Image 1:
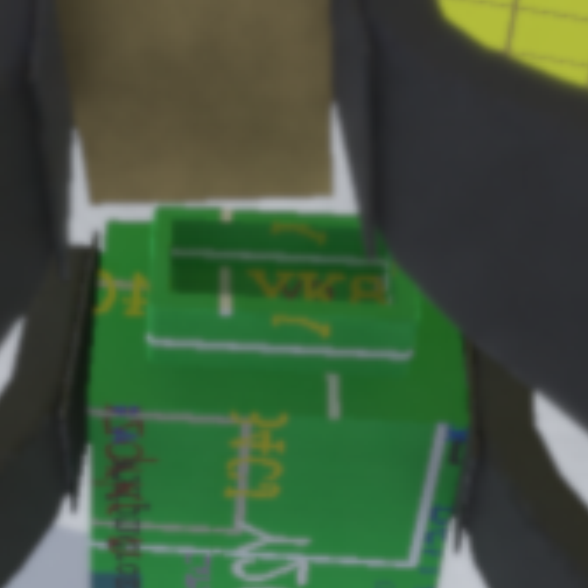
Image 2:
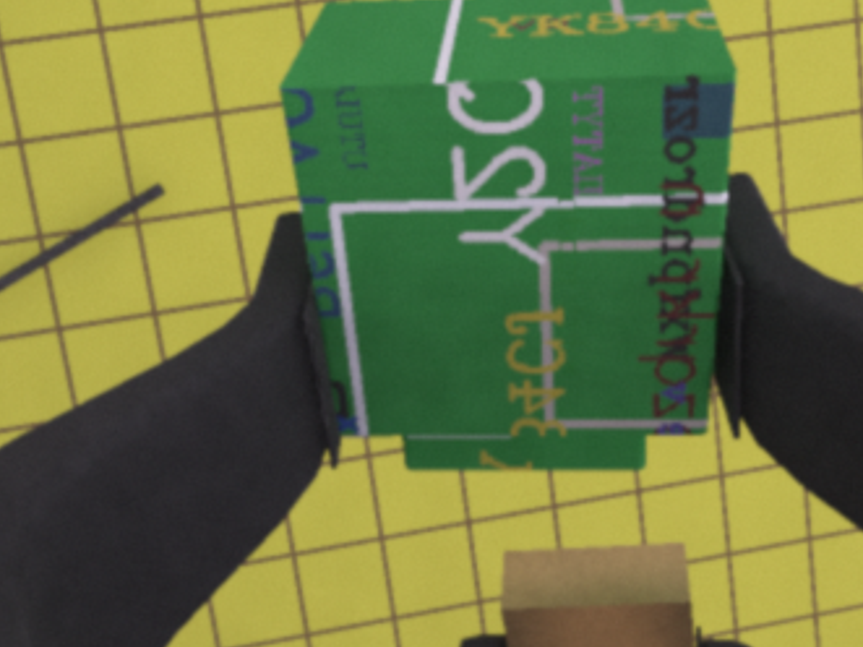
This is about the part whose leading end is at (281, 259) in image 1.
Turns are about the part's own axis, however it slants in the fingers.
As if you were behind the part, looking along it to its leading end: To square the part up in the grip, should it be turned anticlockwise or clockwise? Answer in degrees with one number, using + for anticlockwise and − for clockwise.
3.7

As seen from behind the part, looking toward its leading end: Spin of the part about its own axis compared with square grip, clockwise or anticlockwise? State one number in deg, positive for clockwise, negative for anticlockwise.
3.7

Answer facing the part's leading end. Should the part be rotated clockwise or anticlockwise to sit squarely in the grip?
clockwise
